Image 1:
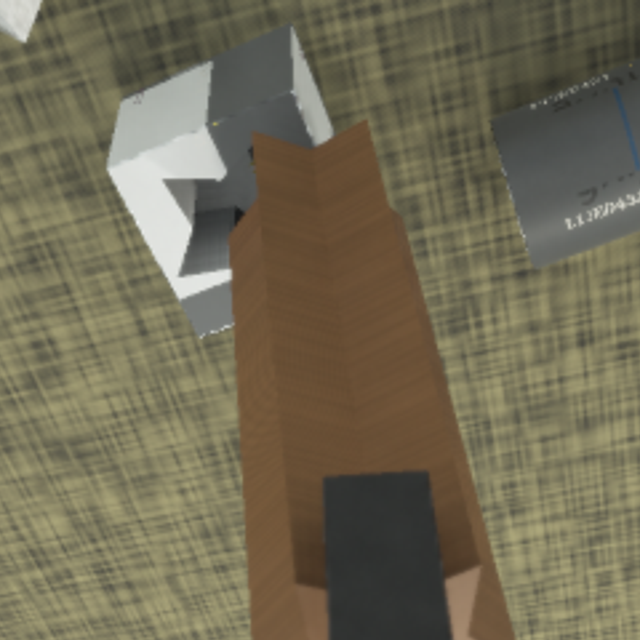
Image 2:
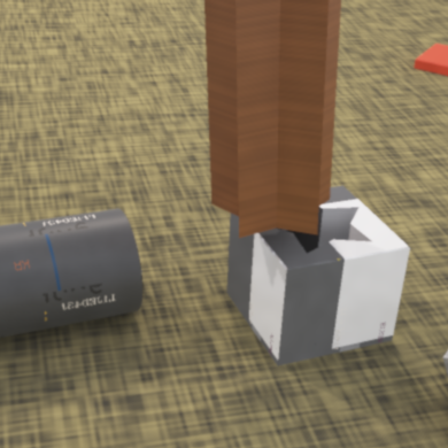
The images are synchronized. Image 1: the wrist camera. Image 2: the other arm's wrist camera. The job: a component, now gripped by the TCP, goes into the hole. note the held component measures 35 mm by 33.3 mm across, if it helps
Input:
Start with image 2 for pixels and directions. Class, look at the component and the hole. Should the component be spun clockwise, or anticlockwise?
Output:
anticlockwise

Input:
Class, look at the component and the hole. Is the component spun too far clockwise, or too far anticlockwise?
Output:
clockwise

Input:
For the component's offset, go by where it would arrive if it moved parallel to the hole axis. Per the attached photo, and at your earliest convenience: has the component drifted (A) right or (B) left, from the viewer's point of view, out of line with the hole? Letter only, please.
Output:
B

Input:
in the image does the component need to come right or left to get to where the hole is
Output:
right

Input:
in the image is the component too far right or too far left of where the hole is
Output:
too far left

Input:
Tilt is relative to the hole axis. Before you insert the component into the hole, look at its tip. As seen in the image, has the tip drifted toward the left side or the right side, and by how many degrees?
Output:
The right side, 3 degrees

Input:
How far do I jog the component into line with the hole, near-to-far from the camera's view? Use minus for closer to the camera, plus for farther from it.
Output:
+10.6 mm
